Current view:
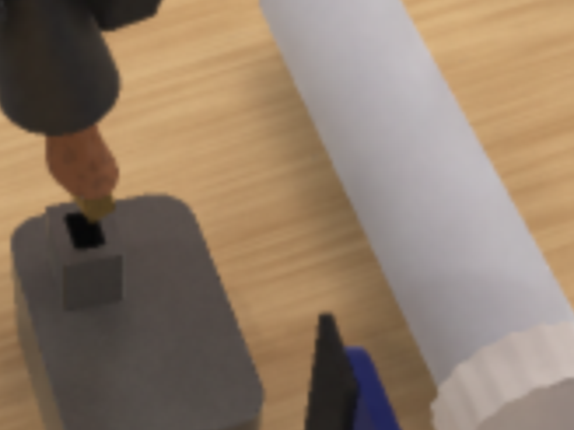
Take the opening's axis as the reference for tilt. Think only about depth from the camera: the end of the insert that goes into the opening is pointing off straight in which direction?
Away from the camera

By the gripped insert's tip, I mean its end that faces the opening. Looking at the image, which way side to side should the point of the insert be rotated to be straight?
Left

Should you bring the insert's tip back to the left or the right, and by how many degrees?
The left, 11°

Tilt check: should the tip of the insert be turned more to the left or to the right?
left

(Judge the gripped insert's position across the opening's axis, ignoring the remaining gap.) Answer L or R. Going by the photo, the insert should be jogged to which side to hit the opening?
L

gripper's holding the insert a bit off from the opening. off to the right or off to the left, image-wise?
to the right

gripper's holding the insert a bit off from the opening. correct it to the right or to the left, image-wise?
to the left

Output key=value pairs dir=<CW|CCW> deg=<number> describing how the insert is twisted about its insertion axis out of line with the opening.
dir=CCW deg=14

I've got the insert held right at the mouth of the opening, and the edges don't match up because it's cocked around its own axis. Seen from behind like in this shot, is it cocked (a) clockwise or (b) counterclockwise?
b

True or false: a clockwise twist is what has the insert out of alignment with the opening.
False
